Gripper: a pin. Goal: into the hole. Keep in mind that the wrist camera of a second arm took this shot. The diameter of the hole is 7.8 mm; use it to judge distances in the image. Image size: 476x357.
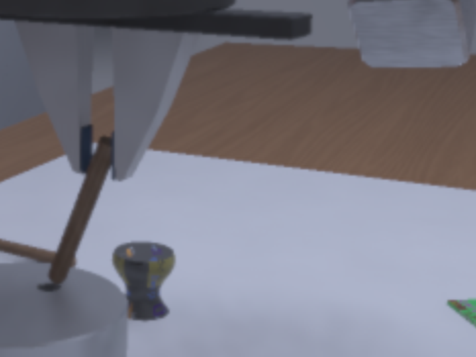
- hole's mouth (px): (48, 286)
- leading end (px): (54, 281)
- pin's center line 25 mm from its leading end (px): (77, 224)
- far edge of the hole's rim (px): (48, 282)
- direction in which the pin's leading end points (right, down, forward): [-0.28, 0.81, 0.52]
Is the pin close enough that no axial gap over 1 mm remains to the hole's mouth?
yes
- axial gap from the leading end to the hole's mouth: 0 mm
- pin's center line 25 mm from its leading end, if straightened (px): (54, 212)
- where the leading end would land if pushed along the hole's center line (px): (54, 282)
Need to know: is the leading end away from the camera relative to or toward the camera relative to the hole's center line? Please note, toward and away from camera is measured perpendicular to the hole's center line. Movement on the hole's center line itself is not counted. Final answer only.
away
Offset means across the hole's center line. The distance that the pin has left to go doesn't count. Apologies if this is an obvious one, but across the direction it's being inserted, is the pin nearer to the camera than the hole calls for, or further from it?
further
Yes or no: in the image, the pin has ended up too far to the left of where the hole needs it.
No
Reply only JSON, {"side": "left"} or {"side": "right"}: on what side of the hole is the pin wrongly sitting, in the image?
{"side": "right"}
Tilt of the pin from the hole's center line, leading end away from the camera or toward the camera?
away
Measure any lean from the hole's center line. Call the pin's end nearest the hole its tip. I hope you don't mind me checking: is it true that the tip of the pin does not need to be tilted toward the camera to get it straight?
No
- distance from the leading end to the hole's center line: 4 mm
